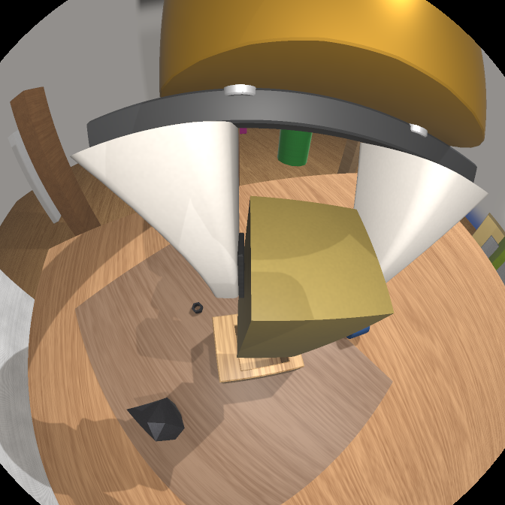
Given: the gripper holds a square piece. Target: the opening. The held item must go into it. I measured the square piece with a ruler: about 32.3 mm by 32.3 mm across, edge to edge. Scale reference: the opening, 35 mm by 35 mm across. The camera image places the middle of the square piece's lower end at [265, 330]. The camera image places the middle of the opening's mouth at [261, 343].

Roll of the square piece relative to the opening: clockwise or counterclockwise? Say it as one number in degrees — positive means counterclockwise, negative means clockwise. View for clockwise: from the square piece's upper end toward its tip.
-9
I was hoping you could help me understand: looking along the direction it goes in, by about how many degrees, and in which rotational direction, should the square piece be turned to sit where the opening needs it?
9° counterclockwise
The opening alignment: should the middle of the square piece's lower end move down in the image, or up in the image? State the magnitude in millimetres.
down, 0.2 mm
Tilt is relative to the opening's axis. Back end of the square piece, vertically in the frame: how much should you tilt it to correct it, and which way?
4°, up
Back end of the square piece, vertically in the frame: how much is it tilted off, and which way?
4°, down
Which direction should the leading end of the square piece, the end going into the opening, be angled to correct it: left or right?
right
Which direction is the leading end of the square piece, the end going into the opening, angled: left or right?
left
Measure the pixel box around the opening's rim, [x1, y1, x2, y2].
[234, 318, 289, 370]
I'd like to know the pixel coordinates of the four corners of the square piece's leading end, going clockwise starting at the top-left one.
[237, 304], [289, 305], [293, 356], [236, 357]
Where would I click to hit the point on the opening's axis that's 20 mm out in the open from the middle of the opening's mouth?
[263, 336]
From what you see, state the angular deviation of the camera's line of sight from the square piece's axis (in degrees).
16 degrees
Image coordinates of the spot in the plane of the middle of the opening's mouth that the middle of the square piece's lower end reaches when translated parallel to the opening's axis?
[260, 343]
